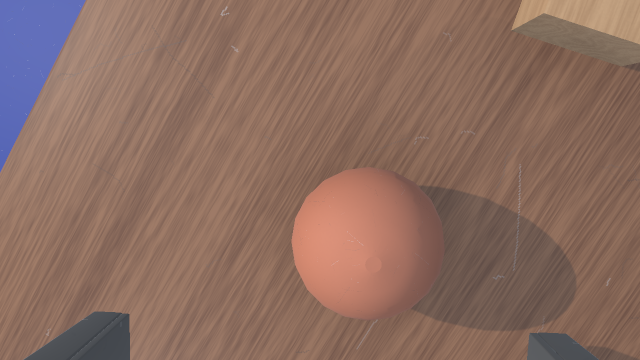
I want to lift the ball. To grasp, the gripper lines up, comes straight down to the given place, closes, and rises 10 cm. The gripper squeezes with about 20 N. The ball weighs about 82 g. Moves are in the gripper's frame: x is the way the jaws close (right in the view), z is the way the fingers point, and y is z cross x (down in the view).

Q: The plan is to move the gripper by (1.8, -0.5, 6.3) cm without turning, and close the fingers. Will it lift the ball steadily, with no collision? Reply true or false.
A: false

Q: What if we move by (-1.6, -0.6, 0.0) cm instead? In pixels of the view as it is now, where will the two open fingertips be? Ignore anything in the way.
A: (64, 313) and (459, 332)

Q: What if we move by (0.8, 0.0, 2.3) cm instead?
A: (195, 303) and (522, 319)

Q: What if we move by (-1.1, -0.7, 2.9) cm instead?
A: (137, 273) and (448, 287)

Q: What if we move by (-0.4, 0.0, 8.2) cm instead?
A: (207, 248) and (431, 257)

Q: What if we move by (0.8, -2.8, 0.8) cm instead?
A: (174, 221) and (555, 236)
